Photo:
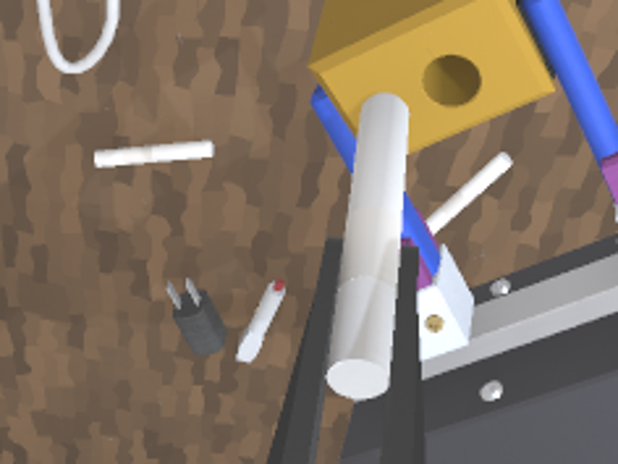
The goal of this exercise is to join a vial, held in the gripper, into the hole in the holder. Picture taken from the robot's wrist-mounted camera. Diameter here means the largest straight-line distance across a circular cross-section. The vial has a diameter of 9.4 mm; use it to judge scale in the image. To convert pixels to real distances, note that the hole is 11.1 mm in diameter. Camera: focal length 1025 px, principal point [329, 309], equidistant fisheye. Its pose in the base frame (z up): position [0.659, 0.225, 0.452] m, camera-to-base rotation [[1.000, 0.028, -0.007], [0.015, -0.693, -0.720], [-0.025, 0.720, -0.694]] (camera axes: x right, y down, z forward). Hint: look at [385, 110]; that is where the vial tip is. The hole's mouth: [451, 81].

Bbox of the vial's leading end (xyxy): [363, 92, 406, 127]
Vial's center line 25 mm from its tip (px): [376, 194]
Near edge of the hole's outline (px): [453, 55]
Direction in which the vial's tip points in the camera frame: [0.10, -0.73, 0.67]
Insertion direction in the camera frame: [0.10, -0.65, 0.76]
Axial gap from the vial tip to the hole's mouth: 0.07 cm
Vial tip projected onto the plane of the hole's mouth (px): [385, 108]
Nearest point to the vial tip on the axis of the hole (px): [451, 83]
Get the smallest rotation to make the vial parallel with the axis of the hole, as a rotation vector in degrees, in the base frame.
[-7, 0, -1]
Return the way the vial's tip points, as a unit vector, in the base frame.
[0.07, 0.03, -1.00]
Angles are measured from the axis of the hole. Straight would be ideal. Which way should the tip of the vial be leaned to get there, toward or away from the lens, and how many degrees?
Away from the lens, 7°
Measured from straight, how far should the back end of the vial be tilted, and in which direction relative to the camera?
7°, toward the camera
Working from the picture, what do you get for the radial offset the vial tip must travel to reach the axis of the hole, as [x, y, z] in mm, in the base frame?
[12.2, 7.1, 0.2]
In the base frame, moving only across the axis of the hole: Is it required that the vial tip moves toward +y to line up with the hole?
Yes
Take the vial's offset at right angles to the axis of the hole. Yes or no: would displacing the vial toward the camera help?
Yes
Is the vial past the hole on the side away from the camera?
Yes
